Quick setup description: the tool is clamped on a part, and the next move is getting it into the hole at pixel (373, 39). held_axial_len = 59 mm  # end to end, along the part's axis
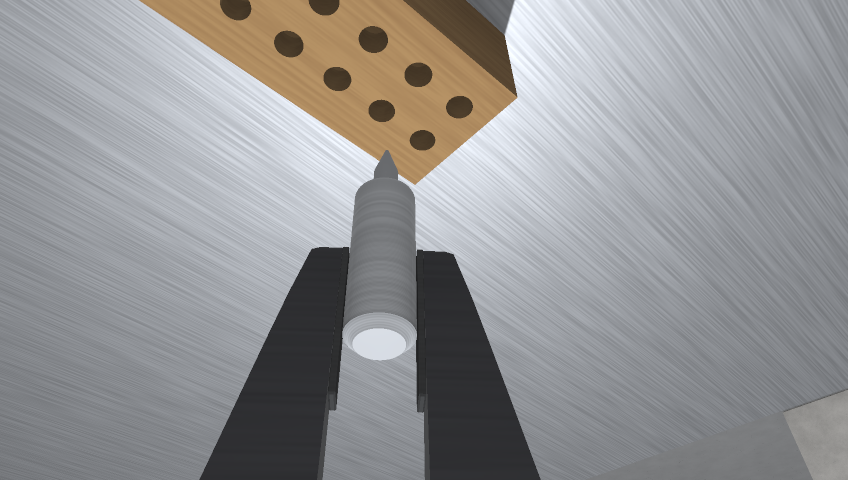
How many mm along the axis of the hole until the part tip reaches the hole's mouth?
42.5 mm
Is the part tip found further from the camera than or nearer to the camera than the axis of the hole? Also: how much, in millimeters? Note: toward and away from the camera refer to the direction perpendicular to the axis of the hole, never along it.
Further, 7.1 mm
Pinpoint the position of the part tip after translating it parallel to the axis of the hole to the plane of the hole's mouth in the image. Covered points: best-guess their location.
(391, 63)
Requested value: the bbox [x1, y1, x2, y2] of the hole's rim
[358, 26, 388, 53]
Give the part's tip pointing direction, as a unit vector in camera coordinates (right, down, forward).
[-0.01, -0.69, 0.72]
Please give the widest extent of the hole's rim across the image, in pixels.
30 px
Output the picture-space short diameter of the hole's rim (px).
27 px
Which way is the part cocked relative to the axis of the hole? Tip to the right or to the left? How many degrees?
0 degrees
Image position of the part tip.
(387, 151)
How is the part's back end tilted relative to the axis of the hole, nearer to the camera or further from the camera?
Nearer
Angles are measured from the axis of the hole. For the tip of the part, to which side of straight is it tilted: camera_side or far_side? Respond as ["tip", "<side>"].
["tip", "far_side"]
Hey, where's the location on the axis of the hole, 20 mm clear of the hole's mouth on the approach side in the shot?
(369, 76)
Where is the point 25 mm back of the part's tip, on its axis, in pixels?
(384, 218)
